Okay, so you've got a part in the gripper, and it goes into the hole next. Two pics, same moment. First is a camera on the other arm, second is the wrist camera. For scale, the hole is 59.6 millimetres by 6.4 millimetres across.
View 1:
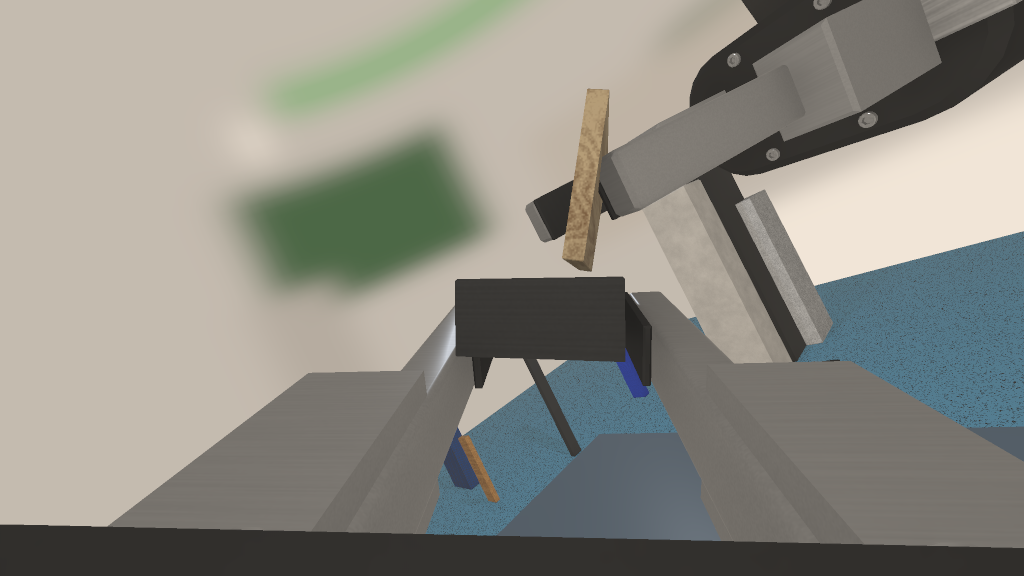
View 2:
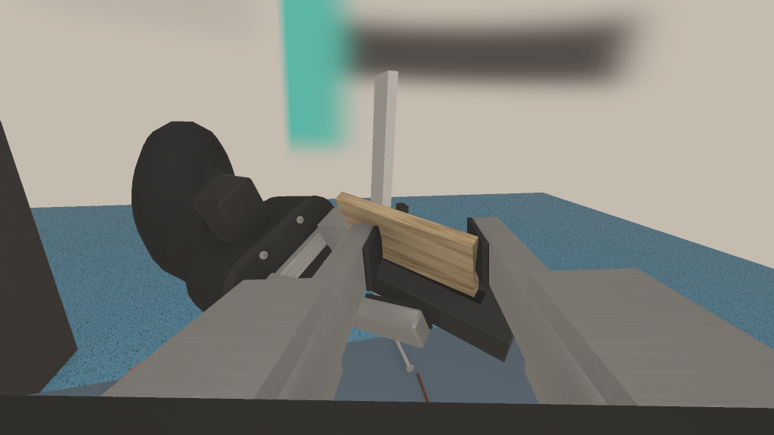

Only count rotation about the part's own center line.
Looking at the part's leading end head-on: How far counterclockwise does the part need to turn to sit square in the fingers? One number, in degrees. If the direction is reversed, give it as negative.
-30
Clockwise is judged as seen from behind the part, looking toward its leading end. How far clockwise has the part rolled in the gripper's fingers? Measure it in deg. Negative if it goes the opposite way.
+30
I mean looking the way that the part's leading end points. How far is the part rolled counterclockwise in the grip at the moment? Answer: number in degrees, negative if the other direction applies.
-30
